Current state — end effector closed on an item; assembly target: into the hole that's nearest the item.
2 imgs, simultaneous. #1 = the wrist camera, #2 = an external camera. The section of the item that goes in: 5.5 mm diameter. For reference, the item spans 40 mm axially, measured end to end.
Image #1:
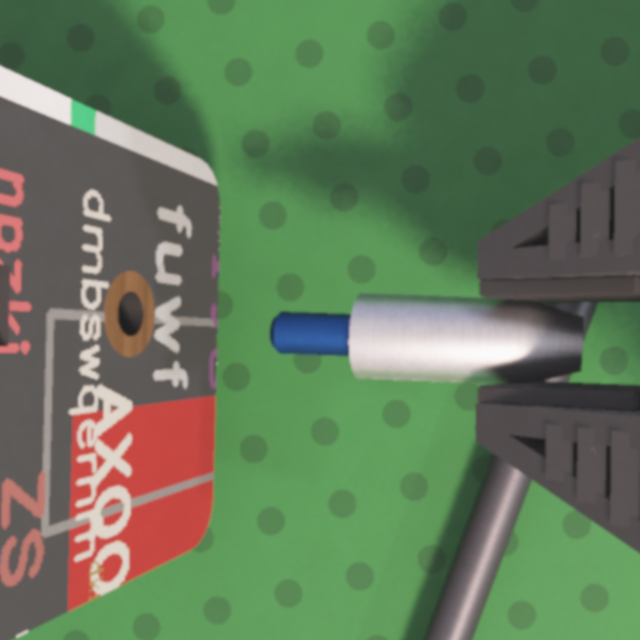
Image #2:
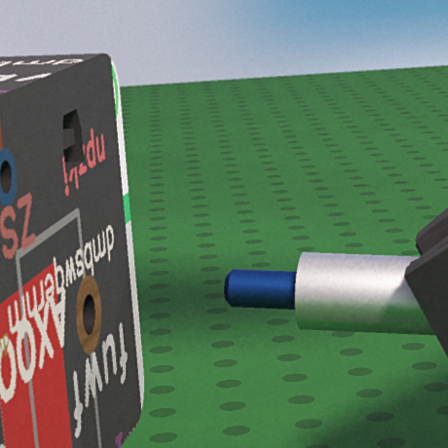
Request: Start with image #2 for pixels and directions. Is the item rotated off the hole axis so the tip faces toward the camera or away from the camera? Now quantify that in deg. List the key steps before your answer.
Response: If it were straight, the item would be seen about 77° from end-on
It's seen about 77° from end-on
Its rear end leans 77 - 77 = 0°
So: 0 degrees

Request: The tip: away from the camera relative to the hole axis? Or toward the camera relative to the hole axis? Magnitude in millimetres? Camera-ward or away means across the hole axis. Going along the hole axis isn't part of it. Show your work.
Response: Image #2: tip at (227, 287), hole at (88, 314)
Image #1: tip at (275, 332), hole at (130, 313)
Let g be the gap along the axis, d the offset away from image #2's camera, and s the offset downward in image #2
s ≈ -3.7 mm
In image #2 it looks 19.6 mm out along the axis: 0.95 g + 0.31 d = 19.6
In image #1 it looks 1.9 mm across the axis (down is positive): -0.95 d + 0.3 s = 1.9
Solving: g = 21.7 mm, d = -3.2 mm
So: 3.2 mm toward

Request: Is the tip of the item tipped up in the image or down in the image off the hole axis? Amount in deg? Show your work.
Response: Tip at (227, 287)
20 mm back along its center line: (364, 293)
If it were straight, that would be at (364, 286)
The difference has a component of 7.4 px down in the image
At about 7.02 px/mm, that's 7.4 / 7.02 = 1.1 mm
Its rear end leans asin(1.1 / 20) = 3° that way, so its tip points up in the image
So: 3 degrees up

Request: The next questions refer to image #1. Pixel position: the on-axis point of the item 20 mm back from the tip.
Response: (430, 338)

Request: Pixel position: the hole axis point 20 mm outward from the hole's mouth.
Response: (276, 317)

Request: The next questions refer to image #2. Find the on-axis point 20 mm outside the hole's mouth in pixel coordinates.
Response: (220, 313)

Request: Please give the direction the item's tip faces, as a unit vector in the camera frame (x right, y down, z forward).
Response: [-0.99, -0.03, 0.13]

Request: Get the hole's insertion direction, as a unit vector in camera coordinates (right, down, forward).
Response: [-0.99, 0.02, 0.13]

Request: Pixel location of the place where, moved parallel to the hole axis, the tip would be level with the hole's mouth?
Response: (82, 289)

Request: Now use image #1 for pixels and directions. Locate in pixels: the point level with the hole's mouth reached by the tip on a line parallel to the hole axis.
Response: (110, 328)

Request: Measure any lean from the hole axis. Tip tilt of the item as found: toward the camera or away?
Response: As found, the tip is tilted 3° toward the camera.
